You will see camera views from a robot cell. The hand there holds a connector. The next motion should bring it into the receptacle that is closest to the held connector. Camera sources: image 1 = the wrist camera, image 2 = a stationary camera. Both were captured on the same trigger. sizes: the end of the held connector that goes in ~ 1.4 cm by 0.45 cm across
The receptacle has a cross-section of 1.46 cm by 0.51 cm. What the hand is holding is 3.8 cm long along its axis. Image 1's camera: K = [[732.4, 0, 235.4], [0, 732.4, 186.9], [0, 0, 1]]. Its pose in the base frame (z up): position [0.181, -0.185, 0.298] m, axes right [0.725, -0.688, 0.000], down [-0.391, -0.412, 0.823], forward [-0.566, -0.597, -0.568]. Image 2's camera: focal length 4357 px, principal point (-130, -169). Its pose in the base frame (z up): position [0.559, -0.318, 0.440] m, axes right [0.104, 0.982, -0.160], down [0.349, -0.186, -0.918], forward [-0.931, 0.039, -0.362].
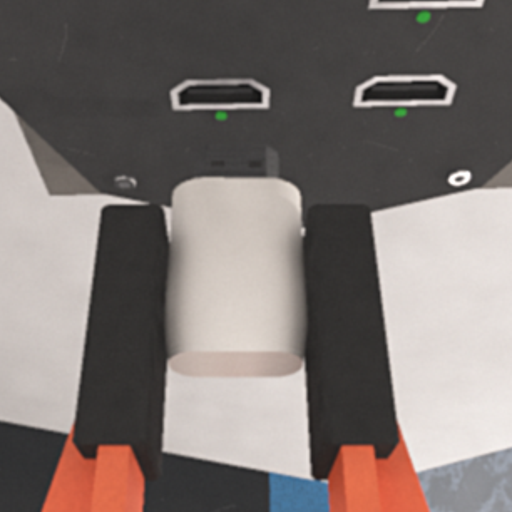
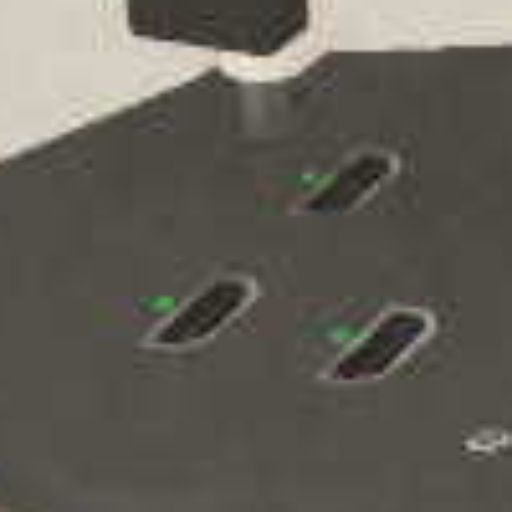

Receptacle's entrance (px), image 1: (220, 94)
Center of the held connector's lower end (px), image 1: (236, 152)
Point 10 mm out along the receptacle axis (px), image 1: (219, 139)
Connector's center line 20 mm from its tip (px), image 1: (236, 252)
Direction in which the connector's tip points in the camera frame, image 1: [0.00, -0.79, 0.61]
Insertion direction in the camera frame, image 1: [0.00, -0.82, 0.57]
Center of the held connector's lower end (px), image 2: (296, 116)
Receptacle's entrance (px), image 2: (350, 184)
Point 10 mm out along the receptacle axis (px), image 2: (340, 106)
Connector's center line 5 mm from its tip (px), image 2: (292, 77)
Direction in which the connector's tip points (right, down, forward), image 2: [0.12, 0.91, 0.39]
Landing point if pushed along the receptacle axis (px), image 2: (306, 189)
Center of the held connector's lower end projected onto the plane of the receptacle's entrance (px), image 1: (236, 110)
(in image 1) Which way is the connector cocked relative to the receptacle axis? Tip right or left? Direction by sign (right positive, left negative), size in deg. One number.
0.2
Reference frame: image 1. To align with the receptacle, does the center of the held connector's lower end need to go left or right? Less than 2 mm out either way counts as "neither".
Left
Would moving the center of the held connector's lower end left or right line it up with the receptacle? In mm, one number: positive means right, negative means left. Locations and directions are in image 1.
-2.9
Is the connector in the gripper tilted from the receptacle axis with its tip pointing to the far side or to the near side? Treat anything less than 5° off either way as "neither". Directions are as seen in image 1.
neither
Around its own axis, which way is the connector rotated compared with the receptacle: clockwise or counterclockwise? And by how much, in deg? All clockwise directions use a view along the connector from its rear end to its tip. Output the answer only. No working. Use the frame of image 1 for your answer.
1.6° clockwise
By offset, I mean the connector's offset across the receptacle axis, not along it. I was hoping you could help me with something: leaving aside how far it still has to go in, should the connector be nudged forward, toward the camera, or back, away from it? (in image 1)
forward
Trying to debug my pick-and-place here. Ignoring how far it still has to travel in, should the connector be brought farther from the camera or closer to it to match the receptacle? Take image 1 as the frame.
Closer
